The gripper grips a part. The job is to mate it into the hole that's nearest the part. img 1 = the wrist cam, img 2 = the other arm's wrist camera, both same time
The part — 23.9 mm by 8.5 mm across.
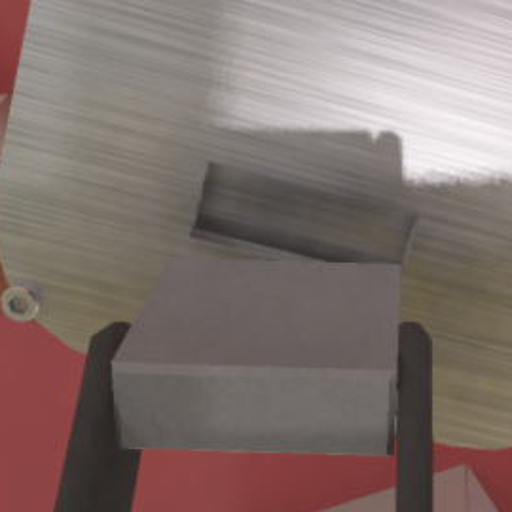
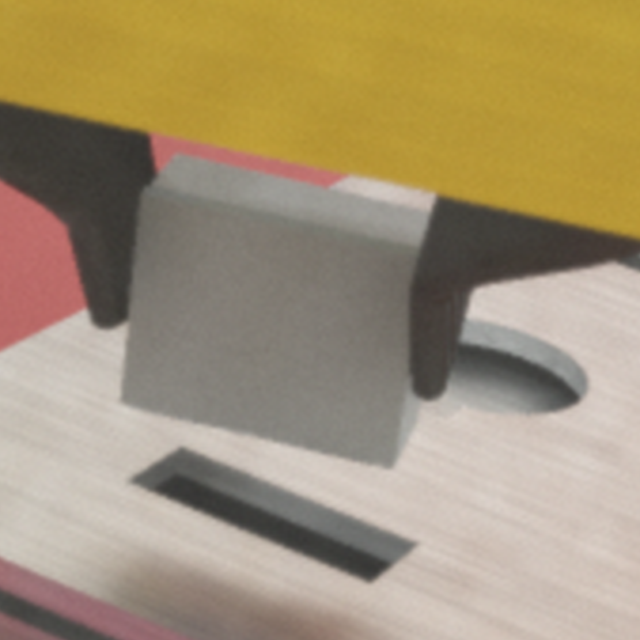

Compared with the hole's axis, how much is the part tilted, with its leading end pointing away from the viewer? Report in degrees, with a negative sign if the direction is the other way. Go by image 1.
-4

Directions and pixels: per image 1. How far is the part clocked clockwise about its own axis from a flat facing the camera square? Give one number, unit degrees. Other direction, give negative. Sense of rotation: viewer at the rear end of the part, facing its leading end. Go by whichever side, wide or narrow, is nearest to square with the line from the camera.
-14

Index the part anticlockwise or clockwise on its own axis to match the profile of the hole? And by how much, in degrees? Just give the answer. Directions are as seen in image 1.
clockwise, 14°

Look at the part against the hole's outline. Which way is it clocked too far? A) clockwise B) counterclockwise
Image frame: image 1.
B

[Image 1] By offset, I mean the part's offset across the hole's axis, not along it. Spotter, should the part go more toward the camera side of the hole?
Yes

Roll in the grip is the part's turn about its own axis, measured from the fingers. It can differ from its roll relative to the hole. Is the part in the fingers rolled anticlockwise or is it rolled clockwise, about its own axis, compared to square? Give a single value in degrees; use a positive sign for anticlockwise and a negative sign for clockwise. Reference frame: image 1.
-2

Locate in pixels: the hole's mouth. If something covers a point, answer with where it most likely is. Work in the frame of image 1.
[304, 227]

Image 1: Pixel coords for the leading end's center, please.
[286, 294]

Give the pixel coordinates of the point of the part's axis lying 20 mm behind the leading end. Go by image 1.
[255, 409]

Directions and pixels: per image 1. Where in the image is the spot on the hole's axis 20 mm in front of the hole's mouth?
[287, 304]

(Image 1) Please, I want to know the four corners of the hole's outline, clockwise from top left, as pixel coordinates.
[208, 161], [419, 217], [397, 290], [189, 237]

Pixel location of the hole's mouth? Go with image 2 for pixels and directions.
[272, 512]

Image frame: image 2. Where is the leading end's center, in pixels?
[269, 419]

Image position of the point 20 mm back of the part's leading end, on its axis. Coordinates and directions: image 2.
[297, 207]

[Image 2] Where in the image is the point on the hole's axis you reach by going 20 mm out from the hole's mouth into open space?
[310, 308]

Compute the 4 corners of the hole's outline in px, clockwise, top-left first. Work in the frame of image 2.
[124, 481], [181, 446], [420, 544], [370, 584]

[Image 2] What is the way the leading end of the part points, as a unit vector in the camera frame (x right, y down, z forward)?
[-0.17, 0.87, 0.46]

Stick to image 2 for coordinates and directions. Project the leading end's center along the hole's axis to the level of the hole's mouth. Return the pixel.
[250, 526]

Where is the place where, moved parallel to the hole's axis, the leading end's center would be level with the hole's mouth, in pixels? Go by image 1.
[295, 254]

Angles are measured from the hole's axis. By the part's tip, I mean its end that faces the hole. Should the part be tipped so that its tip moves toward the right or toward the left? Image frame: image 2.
Its tip should move toward the left.

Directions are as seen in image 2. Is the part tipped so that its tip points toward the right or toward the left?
Its tip points toward the right.
